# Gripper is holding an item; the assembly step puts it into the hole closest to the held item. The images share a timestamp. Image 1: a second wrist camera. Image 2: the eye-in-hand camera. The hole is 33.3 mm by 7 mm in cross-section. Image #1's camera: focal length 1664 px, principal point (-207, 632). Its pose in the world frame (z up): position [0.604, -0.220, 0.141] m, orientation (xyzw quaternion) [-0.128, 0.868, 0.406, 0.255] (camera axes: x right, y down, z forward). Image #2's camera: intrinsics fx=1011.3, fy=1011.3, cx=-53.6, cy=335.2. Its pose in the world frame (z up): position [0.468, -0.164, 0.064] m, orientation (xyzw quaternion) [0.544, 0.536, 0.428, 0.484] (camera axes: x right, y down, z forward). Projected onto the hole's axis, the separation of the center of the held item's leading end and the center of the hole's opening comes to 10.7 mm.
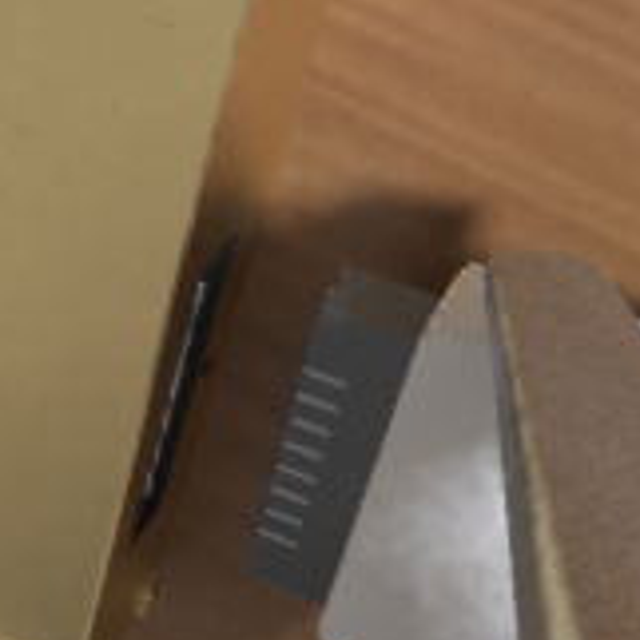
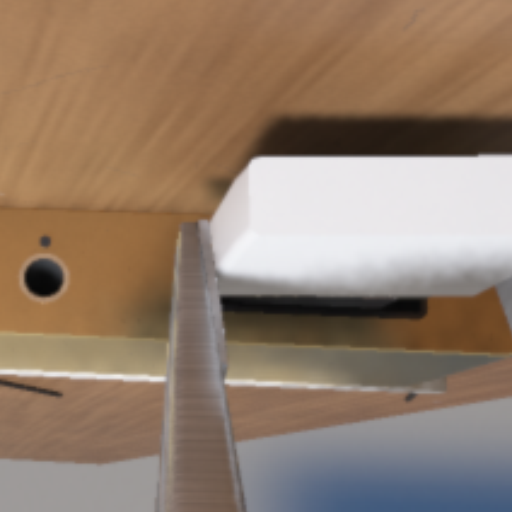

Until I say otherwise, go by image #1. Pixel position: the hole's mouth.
(177, 404)

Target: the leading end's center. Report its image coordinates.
(290, 430)

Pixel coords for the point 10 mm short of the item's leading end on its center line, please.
(399, 472)

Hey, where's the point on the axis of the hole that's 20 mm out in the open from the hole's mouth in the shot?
(382, 492)

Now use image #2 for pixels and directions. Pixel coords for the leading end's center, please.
(320, 276)

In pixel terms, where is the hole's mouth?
(318, 289)

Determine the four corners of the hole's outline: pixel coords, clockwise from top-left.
(217, 264), (420, 272), (421, 313), (217, 305)

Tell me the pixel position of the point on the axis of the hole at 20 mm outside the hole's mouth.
(361, 259)

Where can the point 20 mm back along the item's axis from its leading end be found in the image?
(361, 243)

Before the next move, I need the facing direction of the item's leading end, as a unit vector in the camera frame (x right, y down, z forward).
[0.09, 0.17, 0.98]

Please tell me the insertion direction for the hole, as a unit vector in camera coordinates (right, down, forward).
[0.05, 0.17, 0.98]

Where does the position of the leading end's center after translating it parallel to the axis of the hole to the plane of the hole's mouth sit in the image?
(300, 291)

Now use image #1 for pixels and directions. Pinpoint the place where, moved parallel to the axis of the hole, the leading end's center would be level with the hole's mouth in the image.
(181, 384)

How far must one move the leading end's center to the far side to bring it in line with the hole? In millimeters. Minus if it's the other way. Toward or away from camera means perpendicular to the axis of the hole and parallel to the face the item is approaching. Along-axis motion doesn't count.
+2.4

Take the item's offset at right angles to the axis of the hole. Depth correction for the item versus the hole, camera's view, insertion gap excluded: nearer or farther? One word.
farther

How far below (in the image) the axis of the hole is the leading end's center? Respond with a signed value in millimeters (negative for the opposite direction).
-1.9

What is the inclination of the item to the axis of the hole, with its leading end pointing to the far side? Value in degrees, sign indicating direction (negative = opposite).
+1

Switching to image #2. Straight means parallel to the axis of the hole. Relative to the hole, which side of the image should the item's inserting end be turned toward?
Left

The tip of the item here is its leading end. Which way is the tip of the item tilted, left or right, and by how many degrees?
Right, 2 degrees
